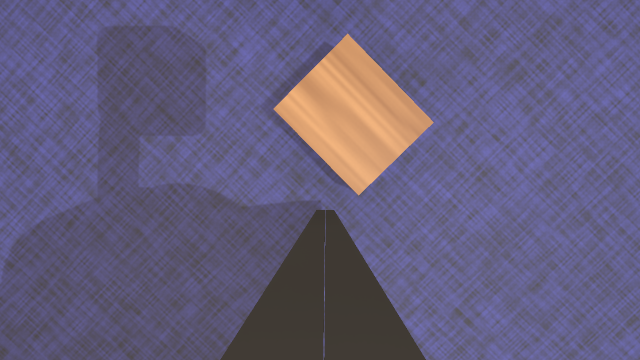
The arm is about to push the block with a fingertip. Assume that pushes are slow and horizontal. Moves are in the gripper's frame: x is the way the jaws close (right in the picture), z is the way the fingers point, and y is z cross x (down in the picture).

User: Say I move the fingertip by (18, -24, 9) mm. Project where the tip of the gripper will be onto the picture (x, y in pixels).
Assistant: (373, 152)

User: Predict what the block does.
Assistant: It slides, and turns counterclockwise by about 30° (seen from above).

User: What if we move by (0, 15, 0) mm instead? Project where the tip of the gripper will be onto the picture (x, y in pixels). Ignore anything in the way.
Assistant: (324, 252)
